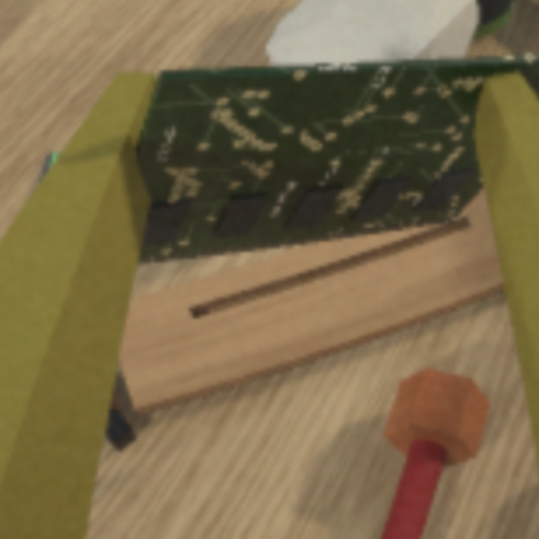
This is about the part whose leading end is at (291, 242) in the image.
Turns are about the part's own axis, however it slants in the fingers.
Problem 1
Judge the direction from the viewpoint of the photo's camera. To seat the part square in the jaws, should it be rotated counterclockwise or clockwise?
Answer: clockwise

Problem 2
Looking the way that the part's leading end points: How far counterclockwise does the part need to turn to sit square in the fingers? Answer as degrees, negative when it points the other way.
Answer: -19
